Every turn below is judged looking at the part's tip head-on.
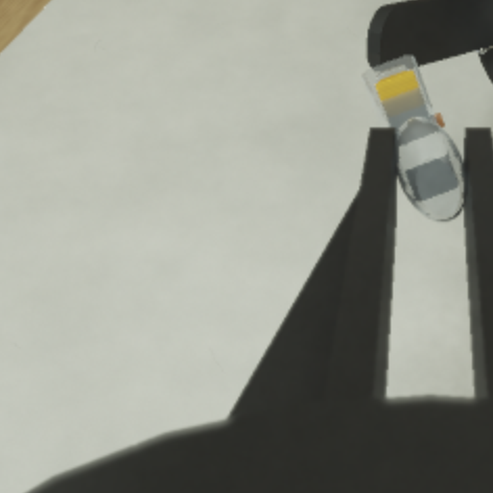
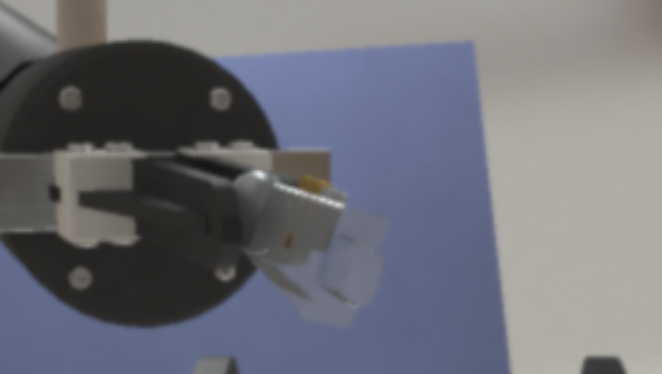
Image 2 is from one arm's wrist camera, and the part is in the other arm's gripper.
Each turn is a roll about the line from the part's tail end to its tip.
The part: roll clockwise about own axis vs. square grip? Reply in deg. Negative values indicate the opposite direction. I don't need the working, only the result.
19
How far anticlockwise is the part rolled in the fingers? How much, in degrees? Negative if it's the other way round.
-19
